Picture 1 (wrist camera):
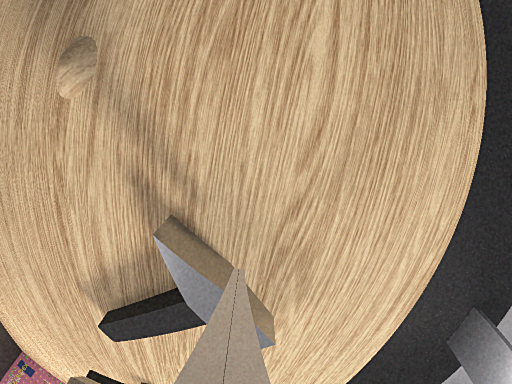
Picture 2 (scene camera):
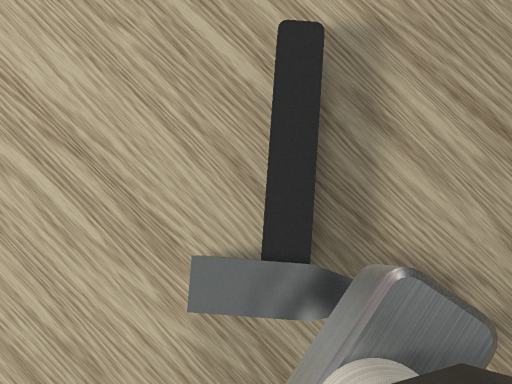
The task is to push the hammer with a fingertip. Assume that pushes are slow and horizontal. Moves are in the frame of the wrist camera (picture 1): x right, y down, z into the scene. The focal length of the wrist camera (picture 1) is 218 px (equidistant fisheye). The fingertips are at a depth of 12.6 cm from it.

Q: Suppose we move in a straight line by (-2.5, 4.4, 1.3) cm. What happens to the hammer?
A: It slides, and turns counterclockwise by about 15° (seen from above).
